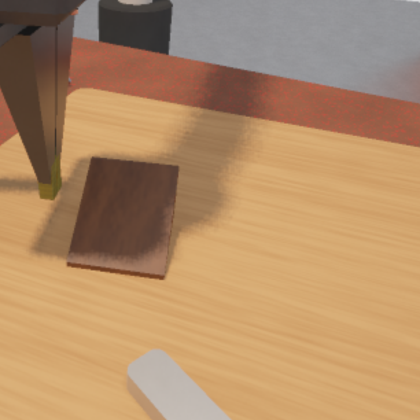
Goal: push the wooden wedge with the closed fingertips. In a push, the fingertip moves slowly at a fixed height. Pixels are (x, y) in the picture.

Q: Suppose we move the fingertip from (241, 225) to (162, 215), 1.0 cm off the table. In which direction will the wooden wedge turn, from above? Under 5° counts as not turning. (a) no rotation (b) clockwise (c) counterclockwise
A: a
